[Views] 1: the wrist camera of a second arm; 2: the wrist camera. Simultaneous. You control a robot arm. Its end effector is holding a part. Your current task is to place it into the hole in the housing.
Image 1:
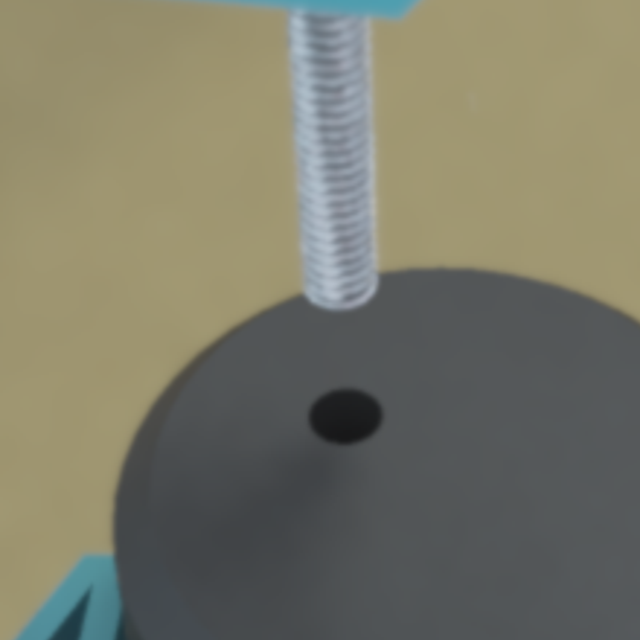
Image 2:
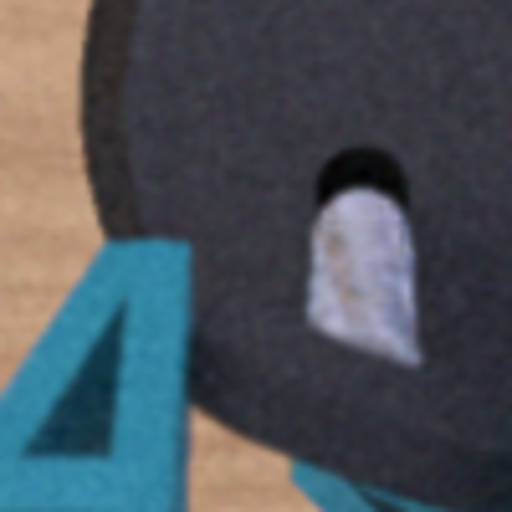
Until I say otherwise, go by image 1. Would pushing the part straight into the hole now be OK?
Yes. It's lined up and straight, so slide it straight in.
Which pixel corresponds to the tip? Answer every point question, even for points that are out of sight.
[340, 285]
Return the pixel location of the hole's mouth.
[345, 416]
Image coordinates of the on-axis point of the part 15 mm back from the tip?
[330, 62]
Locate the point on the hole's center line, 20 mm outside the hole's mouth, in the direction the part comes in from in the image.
[333, 145]
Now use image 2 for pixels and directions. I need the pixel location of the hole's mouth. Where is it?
[362, 192]
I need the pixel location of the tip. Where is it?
[362, 238]
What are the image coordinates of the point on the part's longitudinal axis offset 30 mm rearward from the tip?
[360, 421]
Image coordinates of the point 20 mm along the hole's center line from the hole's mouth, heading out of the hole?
[361, 289]
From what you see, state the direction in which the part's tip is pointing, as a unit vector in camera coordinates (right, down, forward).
[0.02, 0.03, 1.00]
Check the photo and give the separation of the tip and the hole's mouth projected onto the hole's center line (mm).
10.2 mm
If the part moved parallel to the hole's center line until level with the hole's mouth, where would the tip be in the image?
[362, 192]
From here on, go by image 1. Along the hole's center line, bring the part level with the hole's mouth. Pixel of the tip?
[345, 416]
